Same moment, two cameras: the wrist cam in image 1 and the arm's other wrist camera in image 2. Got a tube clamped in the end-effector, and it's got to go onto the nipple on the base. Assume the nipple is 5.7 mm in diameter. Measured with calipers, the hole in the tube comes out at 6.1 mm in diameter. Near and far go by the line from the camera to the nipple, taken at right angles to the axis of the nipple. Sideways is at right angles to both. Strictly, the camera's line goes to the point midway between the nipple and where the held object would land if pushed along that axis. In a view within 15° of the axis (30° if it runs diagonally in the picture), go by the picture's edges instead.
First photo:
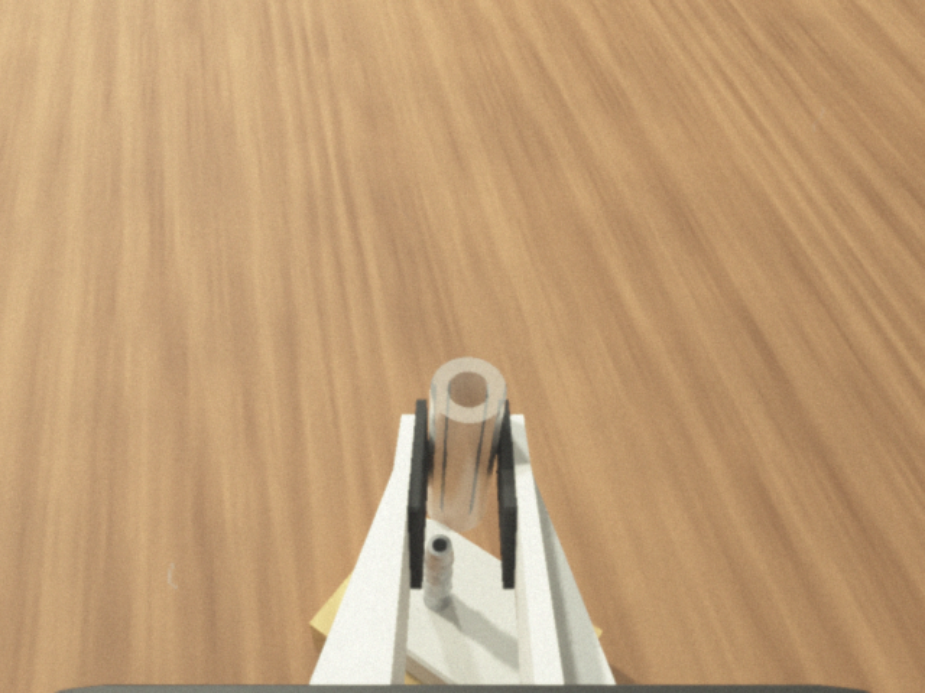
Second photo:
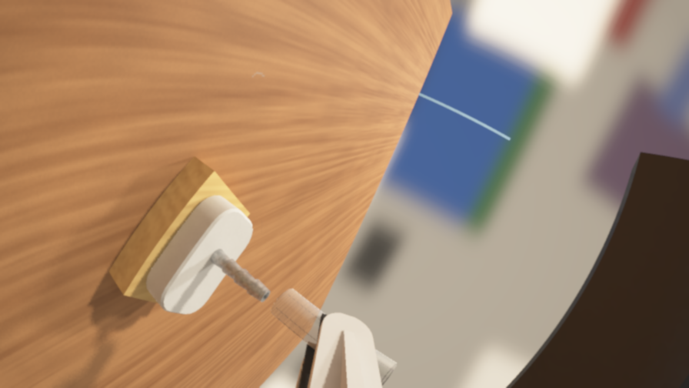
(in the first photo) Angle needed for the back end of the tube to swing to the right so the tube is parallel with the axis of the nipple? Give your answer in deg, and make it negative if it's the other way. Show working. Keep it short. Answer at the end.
Leading end at x=456, y=504
30 mm back along its center line: x=464, y=425
If it were straight, that would be at x=463, y=408
The difference has a component of 2.0 px to the right
At about 6.4 px/mm, that's 2.0 / 6.4 = 0.3 mm
Its back end leans asin(0.3 / 30) = 1° that way, so its leading end points to the left
Final answer: -1

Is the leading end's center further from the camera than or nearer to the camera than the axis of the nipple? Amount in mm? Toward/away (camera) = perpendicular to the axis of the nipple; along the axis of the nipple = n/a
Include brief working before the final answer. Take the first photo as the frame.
The first photo: leading end at x=456, y=504, nipple at x=439, y=545
The second photo: leading end at x=282, y=301, nipple at x=265, y=296
Let g be the gap along the axis, d the offset away from the first photo's camera, and s the offset to the right in the first photo
s ≈ 2.6 mm
In the first photo it looks 7.4 mm out along the axis: 0.46 g + 0.89 d - 0.02 s = 7.4
In the second photo it looks 5.3 mm out along the axis: 0.95 g + 0.24 d + 0.19 s = 5.3
Solving: g = 3.4 mm, d = 6.6 mm
Final answer: further, 6.6 mm

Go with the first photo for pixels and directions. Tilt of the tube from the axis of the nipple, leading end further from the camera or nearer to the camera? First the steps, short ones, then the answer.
Leading end at x=456, y=504
30 mm back along its center line: x=464, y=425
If it were straight, that would be at x=463, y=408
The difference has a component of 16.7 px nearer to the camera
At about 5.23 px/mm, that's 16.7 / 5.23 = 3.2 mm
Its back end leans asin(3.2 / 30) = 6° that way, so its leading end points further from the camera
Final answer: further

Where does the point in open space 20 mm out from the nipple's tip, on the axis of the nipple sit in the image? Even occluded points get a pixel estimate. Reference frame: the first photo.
x=442, y=487

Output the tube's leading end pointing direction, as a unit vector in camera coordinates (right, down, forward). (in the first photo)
[-0.05, 0.56, 0.83]

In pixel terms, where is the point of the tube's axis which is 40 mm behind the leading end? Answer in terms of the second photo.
x=383, y=375

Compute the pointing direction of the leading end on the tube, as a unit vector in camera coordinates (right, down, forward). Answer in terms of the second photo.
[-0.80, -0.48, 0.36]

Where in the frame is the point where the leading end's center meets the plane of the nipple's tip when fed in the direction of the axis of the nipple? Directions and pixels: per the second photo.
x=274, y=295

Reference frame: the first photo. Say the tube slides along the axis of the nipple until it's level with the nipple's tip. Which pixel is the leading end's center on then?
x=456, y=513

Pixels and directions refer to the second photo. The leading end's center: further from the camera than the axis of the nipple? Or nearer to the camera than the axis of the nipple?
further

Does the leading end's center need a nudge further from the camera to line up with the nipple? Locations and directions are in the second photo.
no
